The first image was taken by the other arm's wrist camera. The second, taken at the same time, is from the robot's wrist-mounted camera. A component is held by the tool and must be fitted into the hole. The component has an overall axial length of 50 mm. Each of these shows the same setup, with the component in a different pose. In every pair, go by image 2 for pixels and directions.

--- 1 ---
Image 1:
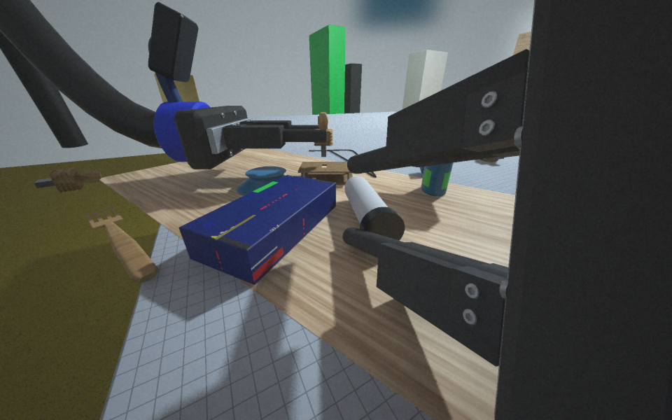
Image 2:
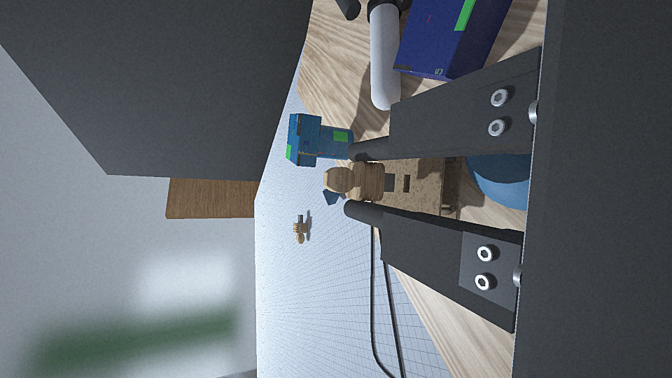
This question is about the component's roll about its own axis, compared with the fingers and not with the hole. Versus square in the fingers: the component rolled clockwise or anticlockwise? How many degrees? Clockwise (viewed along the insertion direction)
0 deg
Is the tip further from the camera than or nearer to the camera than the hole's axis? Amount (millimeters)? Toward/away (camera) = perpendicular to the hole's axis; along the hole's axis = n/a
0.0 mm
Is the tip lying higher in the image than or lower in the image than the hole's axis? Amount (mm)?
0.0 mm
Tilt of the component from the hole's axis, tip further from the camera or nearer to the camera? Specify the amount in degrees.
0 deg
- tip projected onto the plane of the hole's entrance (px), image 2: (406, 183)
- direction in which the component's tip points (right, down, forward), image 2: [0.91, 0.03, 0.42]

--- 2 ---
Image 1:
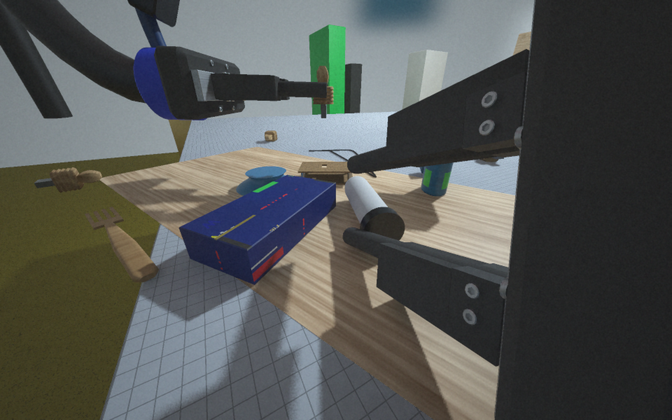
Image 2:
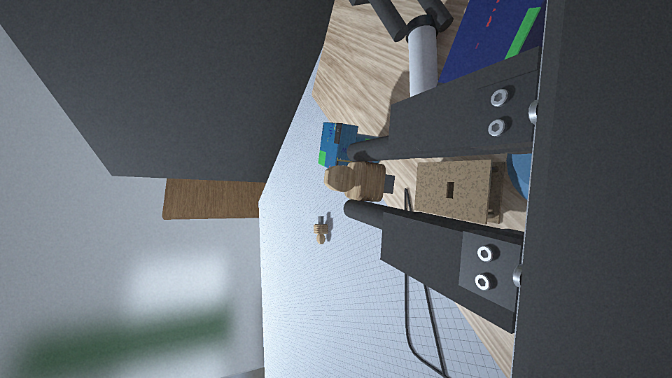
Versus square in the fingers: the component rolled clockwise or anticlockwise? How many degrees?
0 deg
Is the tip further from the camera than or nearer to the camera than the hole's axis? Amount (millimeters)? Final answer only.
1.0 mm further
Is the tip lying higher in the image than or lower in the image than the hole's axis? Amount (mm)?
2.1 mm higher
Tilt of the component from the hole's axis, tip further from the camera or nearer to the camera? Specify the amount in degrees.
0 deg
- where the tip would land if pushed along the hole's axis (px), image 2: (449, 187)
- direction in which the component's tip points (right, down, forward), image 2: [0.89, 0.08, 0.44]

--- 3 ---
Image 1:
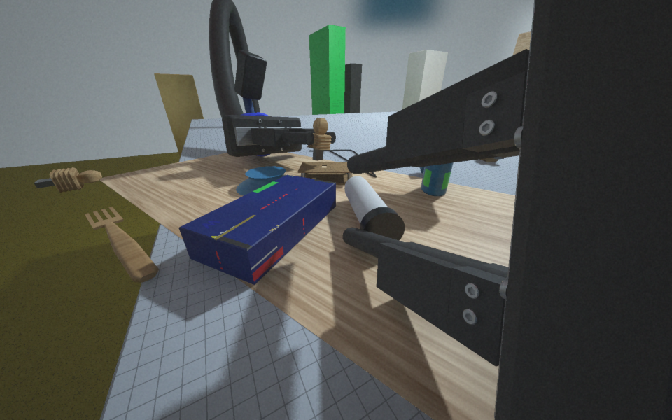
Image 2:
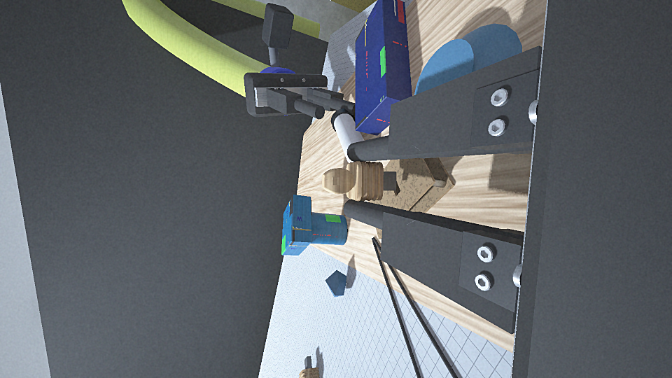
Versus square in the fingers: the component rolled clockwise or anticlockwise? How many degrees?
0 deg
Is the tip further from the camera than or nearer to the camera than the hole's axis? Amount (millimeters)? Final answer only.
7.7 mm nearer
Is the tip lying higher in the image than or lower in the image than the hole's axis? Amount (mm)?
4.0 mm higher
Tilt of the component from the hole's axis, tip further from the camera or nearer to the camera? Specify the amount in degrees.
1 deg nearer
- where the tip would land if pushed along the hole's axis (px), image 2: (402, 182)
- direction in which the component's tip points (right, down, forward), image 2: [0.95, -0.01, 0.32]
